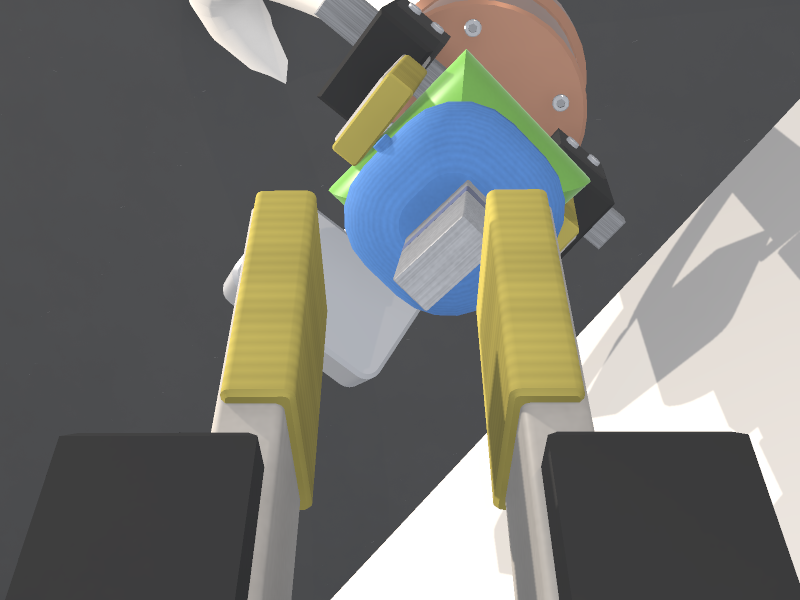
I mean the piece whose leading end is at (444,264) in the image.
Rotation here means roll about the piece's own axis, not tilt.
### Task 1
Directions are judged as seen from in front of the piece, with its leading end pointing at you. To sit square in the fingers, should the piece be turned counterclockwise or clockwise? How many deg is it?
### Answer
counterclockwise, 6°

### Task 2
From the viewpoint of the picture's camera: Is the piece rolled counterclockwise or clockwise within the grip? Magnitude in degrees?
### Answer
clockwise, 6°

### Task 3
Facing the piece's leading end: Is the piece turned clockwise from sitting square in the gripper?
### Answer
yes

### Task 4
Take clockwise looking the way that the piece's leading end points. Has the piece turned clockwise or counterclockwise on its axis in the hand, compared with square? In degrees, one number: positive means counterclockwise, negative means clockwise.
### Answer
6
